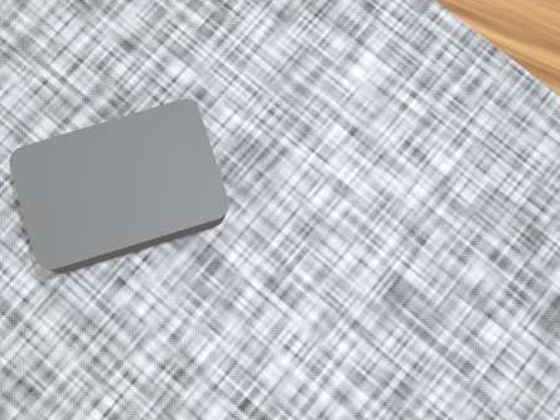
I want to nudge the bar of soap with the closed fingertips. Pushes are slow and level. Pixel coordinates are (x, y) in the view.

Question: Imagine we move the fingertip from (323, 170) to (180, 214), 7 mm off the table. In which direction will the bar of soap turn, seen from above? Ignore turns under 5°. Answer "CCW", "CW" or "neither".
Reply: CW
